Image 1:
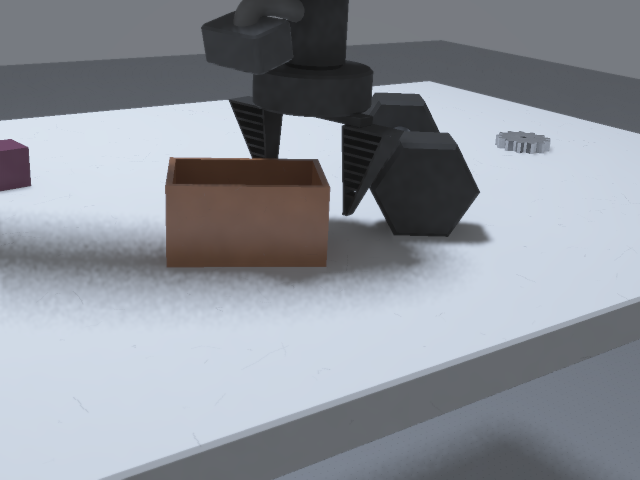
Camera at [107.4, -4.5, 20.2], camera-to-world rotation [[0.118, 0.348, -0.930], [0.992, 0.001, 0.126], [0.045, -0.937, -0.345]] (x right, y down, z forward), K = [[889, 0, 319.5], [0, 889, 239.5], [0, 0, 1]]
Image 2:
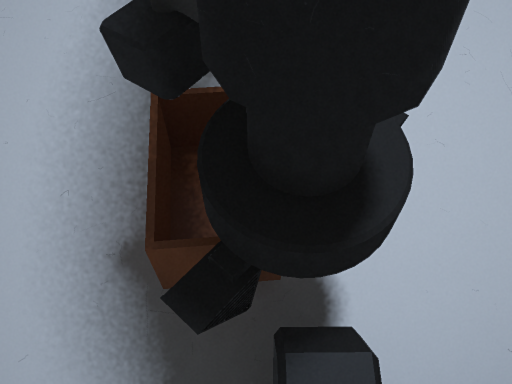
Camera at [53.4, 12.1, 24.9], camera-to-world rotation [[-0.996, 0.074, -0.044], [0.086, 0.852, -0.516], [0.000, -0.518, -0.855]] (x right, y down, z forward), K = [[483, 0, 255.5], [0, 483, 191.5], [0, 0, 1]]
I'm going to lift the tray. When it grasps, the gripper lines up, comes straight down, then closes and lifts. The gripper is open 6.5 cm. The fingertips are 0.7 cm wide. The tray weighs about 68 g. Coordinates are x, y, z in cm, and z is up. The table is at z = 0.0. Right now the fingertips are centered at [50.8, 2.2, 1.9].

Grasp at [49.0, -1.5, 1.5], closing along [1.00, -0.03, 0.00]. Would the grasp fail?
No.
